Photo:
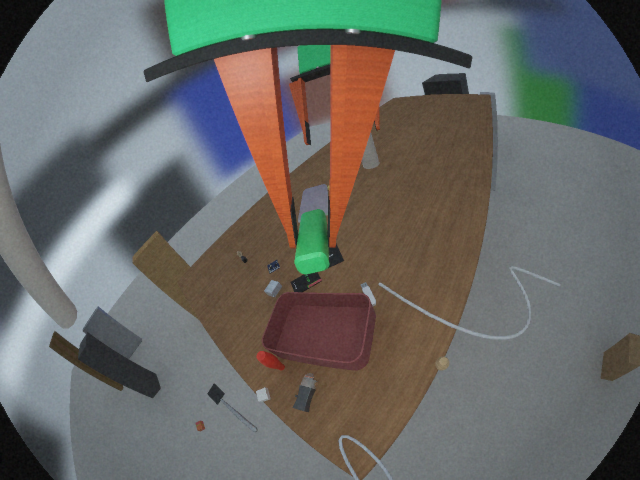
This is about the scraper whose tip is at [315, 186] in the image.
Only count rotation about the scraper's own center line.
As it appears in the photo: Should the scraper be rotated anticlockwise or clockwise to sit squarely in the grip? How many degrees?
15° clockwise
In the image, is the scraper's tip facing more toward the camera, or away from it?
away
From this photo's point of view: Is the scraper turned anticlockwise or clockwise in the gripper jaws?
anticlockwise
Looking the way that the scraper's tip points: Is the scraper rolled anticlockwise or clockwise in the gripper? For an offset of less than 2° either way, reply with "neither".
anticlockwise
